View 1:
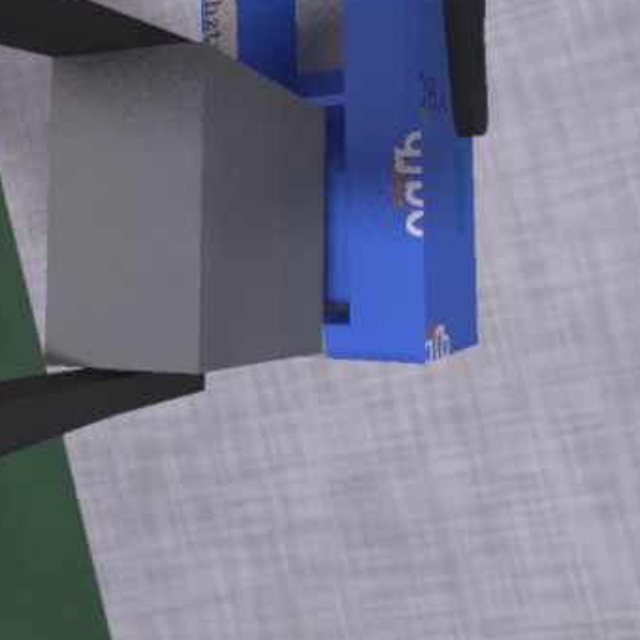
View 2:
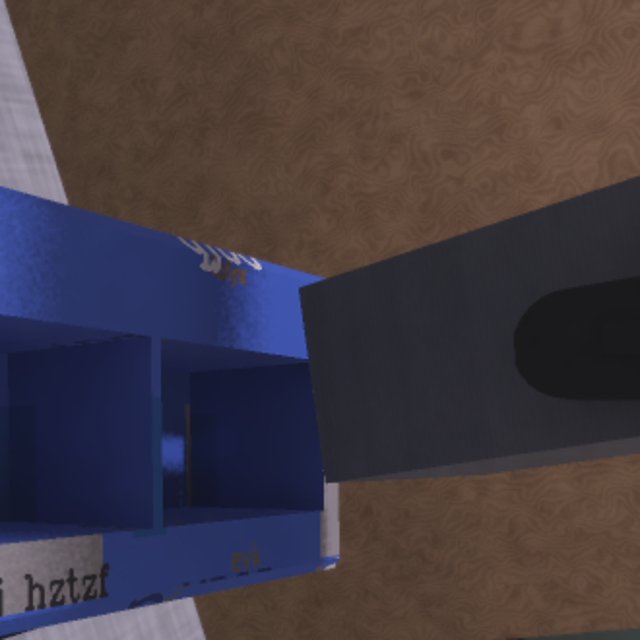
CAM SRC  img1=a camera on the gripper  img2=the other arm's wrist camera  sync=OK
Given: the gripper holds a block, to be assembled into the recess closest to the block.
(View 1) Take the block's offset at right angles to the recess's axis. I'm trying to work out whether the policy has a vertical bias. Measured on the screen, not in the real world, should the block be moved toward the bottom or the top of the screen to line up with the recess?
Top
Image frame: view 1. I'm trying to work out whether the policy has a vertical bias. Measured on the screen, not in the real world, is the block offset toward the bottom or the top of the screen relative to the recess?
Bottom
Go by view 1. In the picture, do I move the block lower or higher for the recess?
Move it higher in the picture.
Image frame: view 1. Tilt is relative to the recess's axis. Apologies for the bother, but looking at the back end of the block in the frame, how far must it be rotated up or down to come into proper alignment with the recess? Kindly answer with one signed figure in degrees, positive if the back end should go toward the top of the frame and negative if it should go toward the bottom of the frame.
-5°
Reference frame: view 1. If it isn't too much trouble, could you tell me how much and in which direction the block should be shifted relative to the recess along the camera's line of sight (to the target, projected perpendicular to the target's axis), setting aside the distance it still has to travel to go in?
5 mm away from the camera
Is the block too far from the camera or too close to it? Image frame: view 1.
Too close to the camera, by 5 mm.
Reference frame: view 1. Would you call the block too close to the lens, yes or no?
Yes
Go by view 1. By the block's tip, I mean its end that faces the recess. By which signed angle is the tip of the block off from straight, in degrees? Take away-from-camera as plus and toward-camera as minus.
+8°
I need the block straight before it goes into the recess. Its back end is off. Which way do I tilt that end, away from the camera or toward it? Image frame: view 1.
Away from the camera.
